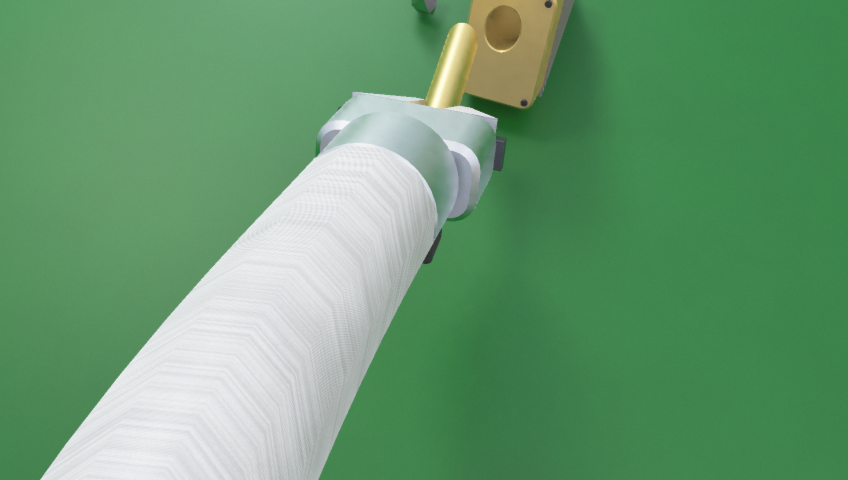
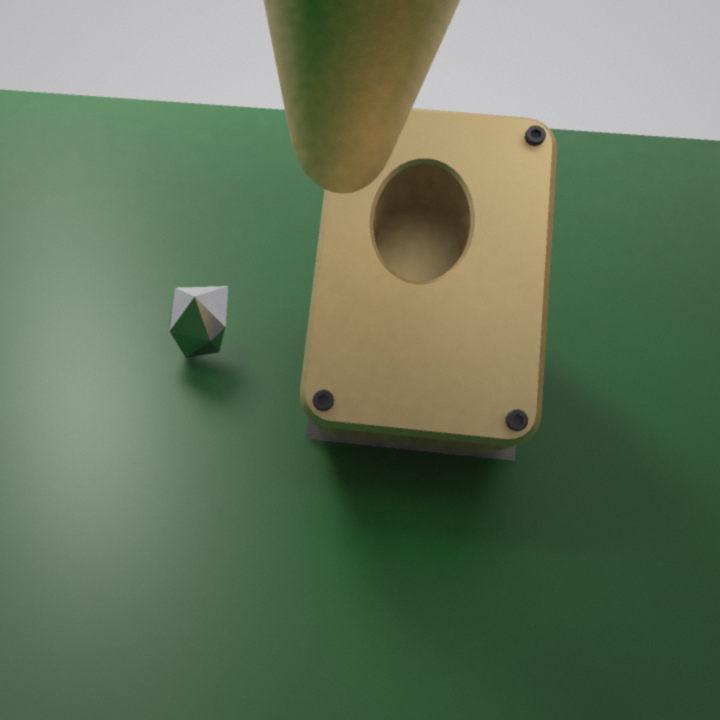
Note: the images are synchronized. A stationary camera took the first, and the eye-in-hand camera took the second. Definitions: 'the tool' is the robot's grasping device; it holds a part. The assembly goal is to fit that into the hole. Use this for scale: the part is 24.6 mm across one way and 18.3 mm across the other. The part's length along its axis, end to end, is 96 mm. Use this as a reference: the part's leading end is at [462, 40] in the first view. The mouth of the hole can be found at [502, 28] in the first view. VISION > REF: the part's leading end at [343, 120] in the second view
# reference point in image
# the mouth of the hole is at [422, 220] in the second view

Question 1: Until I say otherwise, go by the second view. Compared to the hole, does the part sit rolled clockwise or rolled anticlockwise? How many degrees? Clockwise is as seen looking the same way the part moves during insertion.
Anticlockwise, 5 degrees

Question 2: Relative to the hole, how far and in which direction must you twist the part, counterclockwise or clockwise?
Twist it 5° clockwise.

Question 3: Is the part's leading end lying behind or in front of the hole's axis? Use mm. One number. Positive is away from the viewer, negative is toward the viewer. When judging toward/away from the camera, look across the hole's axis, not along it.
1.8

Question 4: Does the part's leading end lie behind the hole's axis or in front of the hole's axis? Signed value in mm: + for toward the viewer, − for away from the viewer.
-1.8

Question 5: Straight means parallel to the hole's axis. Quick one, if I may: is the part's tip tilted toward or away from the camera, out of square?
Away

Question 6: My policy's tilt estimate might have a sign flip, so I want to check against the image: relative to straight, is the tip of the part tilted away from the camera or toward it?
The tip is tilted away from the camera.
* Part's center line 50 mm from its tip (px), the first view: [447, 89]
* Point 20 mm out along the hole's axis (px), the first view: [495, 38]
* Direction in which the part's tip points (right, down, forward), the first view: [0.20, -0.67, 0.72]
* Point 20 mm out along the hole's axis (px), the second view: [428, 181]
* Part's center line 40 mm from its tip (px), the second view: [353, 22]
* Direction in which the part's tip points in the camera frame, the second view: [-0.06, -0.07, 1.00]
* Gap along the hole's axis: 39.0 mm
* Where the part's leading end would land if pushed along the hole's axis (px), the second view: [351, 211]
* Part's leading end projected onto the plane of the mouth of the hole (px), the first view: [477, 21]
